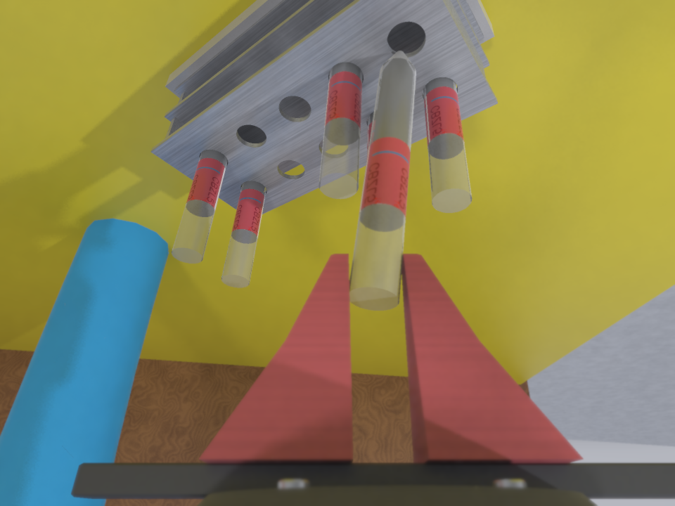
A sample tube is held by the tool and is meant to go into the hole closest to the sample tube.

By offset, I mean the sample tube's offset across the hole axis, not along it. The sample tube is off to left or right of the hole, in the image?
Left
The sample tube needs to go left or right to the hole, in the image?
Right
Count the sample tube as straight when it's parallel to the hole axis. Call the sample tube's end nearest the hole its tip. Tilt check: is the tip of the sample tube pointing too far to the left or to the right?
right
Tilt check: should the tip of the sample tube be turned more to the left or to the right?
left
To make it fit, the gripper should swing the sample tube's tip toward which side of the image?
Left
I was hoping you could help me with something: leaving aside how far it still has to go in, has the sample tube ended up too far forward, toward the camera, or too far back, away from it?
back
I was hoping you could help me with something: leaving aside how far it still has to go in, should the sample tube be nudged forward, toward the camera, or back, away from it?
forward
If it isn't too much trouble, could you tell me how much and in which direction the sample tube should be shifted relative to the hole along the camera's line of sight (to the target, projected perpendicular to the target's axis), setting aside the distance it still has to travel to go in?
5 mm toward the camera
